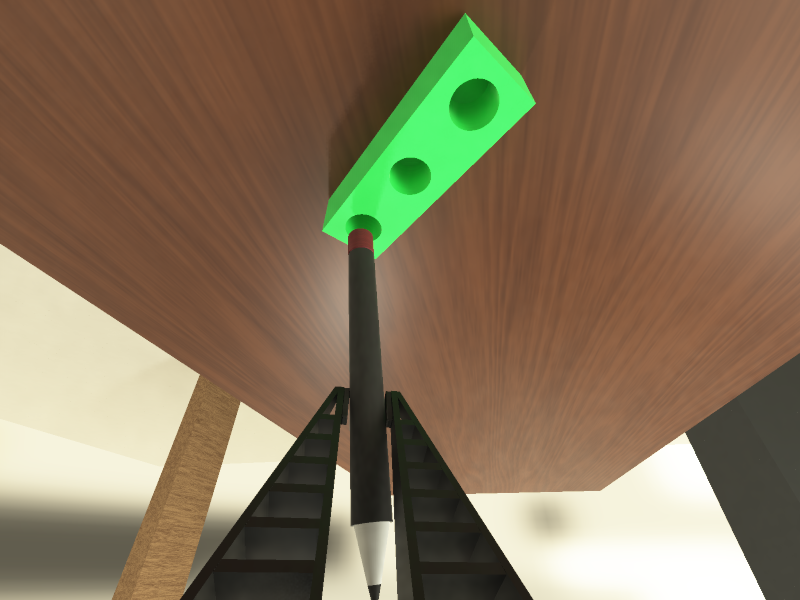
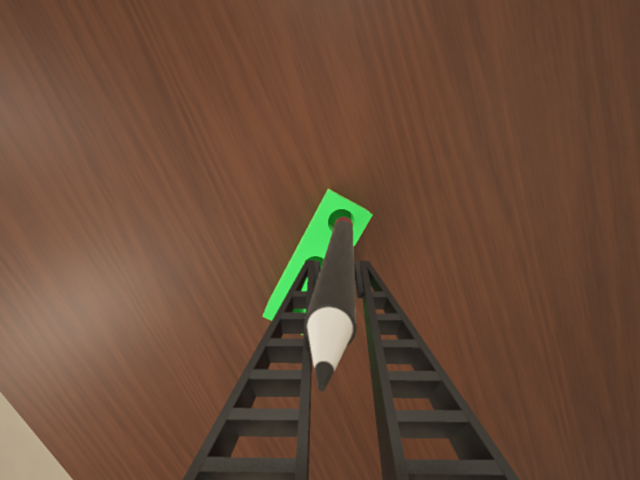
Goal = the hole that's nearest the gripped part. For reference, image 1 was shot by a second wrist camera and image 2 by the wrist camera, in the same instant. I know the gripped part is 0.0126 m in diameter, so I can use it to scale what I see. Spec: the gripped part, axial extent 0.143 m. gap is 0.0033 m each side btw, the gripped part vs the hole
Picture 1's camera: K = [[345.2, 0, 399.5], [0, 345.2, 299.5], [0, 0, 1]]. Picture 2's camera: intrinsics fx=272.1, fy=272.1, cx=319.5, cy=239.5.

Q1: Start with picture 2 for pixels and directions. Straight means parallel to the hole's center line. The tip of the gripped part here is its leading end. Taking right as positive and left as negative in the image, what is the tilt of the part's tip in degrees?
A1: 6.1°
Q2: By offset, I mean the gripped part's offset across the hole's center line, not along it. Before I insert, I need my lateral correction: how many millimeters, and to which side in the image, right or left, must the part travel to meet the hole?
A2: 1.1 mm, left
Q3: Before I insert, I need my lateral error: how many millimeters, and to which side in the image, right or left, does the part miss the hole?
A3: 1.1 mm, right
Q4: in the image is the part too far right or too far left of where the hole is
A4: too far right
